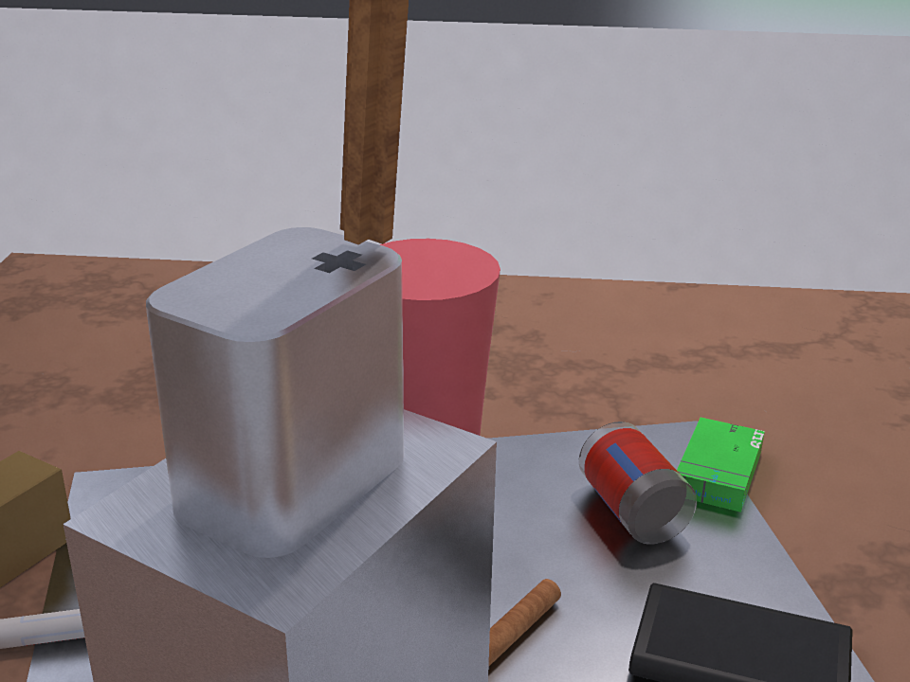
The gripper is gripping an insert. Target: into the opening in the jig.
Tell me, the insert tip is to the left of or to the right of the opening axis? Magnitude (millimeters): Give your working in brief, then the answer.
Leading end at [366, 234], opening at [338, 261]
Gap along the axis ≈ 3.9 mm
Pushed straight in, it lands at [366, 247]
Its miss has a component of 28.4 px to the right
Scale that way ≈ 3.77 px/mm
Offset = 28.4 / 3.77 = 7.5 mm
=> Right, 7.5 mm

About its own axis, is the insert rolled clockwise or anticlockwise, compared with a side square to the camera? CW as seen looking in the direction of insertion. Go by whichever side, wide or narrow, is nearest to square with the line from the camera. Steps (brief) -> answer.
Across its leading end, its midline runs from [344, 226] to [387, 241]
Square to the camera, that would run from [340, 232] to [391, 235]
So it's rolled about 33° clockwise
=> Clockwise

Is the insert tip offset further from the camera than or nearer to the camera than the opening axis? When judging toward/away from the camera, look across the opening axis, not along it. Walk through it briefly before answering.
Leading end at [366, 234], opening at [338, 261]
Gap along the axis ≈ 3.9 mm
Pushed straight in, it lands at [366, 247]
Its miss has a component of 13.5 px further from the camera
Scale that way ≈ 1.5 px/mm
Offset = 13.5 / 1.5 = 9.0 mm
=> Further

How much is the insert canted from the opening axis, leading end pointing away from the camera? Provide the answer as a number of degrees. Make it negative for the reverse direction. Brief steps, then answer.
Leading end at [366, 234]
50 mm back along its center line: [376, 49]
If it were straight, that would be at [360, 46]
The difference has a component of 2.4 px nearer to the camera
At about 0.96 px/mm, that's 2.4 / 0.96 = 2.5 mm
Its upper end leans asin(2.5 / 50) = 3° that way, so its leading end points further from the camera
=> 3

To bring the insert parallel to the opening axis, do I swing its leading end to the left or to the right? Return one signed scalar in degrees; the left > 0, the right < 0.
-4

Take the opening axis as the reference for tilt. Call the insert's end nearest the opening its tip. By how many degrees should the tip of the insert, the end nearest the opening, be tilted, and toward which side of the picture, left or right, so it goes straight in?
4° to the right

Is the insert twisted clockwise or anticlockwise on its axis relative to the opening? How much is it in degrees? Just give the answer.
Anticlockwise, 2°
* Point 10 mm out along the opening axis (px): [337, 226]
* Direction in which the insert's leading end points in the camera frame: [-0.09, 0.86, 0.51]
